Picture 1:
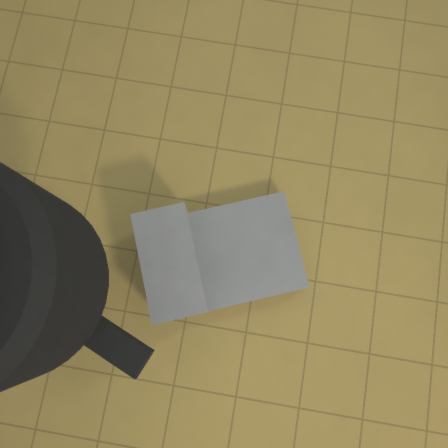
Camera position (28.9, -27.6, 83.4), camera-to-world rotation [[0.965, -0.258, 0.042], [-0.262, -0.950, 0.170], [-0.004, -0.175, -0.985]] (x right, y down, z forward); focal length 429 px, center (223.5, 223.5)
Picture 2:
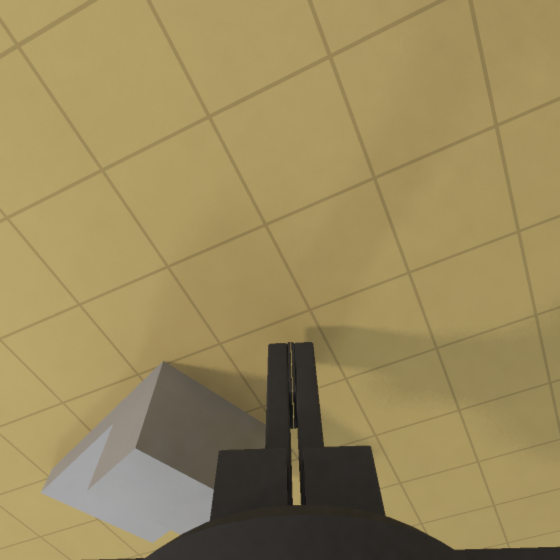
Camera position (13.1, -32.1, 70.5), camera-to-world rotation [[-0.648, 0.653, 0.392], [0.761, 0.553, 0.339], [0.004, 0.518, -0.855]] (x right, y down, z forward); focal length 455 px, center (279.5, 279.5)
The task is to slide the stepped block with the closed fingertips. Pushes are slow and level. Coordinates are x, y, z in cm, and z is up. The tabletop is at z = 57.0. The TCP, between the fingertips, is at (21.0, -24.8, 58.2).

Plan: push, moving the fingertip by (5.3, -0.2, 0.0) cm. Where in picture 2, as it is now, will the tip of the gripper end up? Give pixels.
(201, 435)

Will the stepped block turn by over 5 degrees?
No
